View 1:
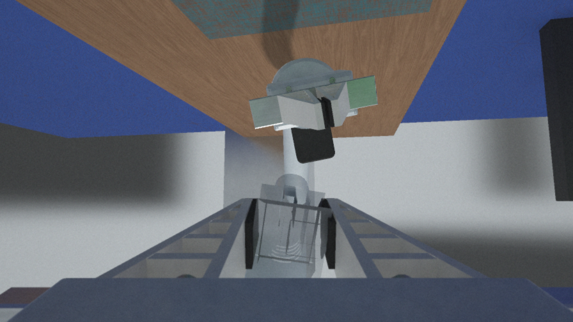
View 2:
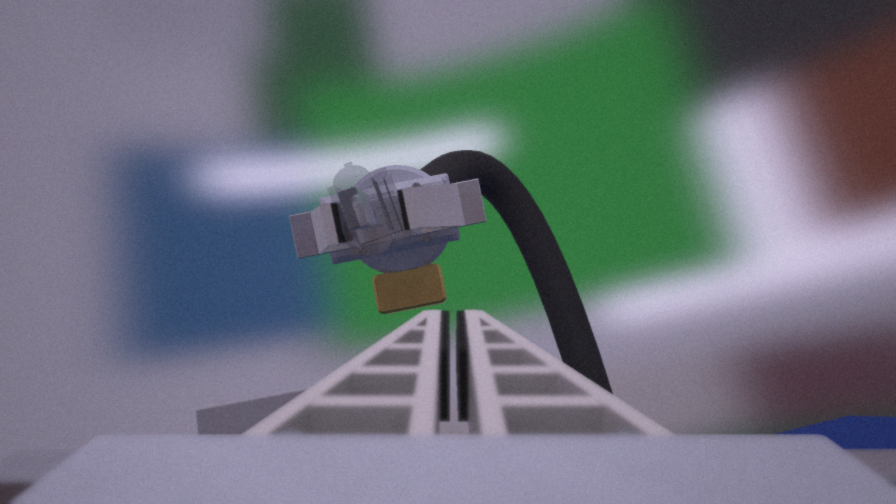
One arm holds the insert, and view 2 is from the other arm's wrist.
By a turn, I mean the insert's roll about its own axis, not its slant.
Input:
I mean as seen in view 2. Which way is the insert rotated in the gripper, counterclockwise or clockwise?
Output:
counterclockwise

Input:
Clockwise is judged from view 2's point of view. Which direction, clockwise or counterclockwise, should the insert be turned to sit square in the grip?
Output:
clockwise

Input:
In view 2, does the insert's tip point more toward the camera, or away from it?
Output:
toward

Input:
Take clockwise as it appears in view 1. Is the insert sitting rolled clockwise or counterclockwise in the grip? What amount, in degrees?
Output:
clockwise, 8°
